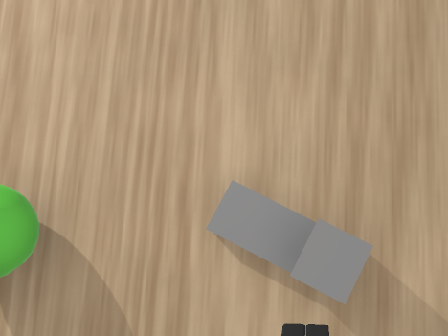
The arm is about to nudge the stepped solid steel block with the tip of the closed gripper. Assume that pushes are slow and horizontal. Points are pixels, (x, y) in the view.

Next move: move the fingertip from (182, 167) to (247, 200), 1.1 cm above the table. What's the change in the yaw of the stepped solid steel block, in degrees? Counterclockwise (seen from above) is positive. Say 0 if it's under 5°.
0
